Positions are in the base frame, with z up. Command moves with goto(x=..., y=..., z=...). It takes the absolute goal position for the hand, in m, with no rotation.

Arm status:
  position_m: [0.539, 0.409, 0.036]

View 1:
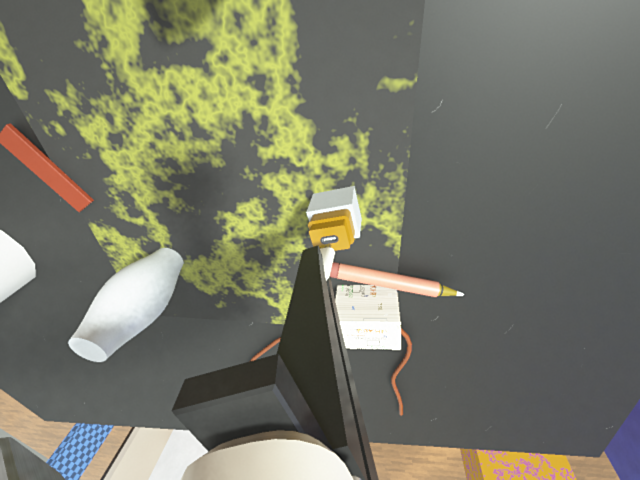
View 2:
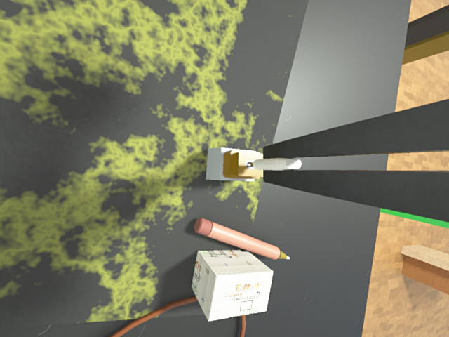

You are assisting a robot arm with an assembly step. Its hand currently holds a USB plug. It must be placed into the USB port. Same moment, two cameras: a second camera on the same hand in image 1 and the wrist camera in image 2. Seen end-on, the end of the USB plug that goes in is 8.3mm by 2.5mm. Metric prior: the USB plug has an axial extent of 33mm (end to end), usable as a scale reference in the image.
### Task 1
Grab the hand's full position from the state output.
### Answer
[0.539, 0.409, 0.036]
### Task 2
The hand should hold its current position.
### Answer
goto(x=0.539, y=0.409, z=0.036)
